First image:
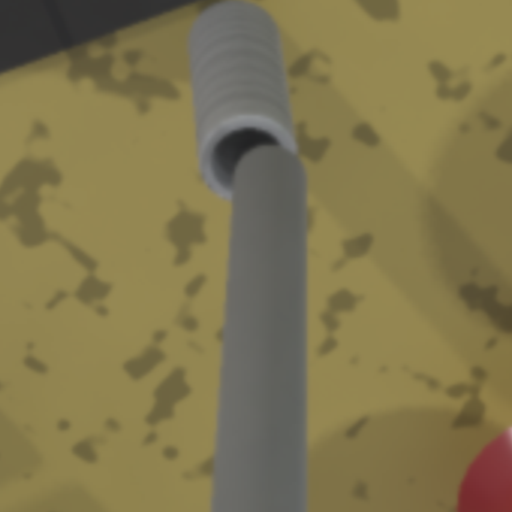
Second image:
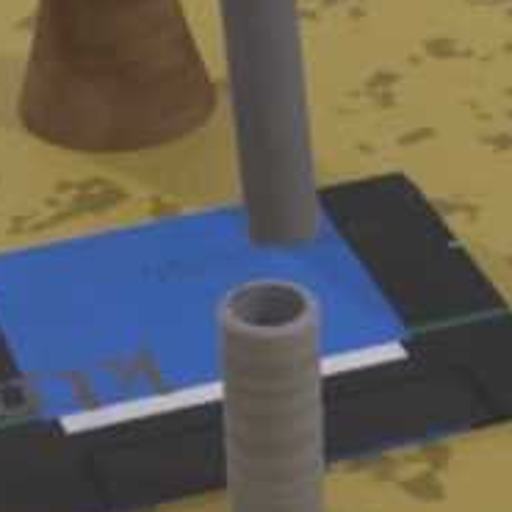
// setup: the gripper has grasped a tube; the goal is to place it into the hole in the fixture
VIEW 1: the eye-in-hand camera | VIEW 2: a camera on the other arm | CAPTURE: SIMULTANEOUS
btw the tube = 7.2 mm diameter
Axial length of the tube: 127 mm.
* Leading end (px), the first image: [270, 180]
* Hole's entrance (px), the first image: [248, 161]
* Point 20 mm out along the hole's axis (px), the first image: [260, 263]
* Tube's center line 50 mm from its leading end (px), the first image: [263, 383]
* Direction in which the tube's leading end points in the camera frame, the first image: [0.01, -0.49, 0.87]
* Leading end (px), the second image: [283, 232]
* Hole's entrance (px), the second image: [268, 305]
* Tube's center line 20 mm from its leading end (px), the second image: [261, 32]
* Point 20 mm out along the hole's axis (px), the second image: [260, 125]
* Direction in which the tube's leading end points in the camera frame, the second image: [0.09, 0.86, 0.51]
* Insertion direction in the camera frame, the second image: [0.02, 0.76, 0.65]
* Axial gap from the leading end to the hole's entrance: 7 mm
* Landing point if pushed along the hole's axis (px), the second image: [286, 294]
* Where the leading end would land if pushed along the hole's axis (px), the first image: [265, 145]
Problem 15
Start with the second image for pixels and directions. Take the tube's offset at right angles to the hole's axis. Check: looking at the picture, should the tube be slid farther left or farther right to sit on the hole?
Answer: Farther left
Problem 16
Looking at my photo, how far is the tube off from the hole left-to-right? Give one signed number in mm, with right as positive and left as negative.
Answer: +2 mm
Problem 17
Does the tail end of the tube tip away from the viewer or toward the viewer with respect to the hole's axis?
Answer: Away
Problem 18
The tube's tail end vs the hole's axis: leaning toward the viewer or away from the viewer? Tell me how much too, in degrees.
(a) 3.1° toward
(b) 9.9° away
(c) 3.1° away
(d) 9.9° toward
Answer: b
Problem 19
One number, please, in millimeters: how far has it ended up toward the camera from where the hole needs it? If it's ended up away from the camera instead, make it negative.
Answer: -2 mm
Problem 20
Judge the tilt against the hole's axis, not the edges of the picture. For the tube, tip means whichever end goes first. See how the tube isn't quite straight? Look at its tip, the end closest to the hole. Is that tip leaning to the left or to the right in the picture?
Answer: Right
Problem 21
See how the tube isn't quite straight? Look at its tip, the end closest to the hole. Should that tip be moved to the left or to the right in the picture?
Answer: Left
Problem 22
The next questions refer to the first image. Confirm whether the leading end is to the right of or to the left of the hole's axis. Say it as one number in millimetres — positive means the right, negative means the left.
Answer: 2
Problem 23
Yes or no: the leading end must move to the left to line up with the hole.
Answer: Yes
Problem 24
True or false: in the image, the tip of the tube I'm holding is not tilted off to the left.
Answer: True
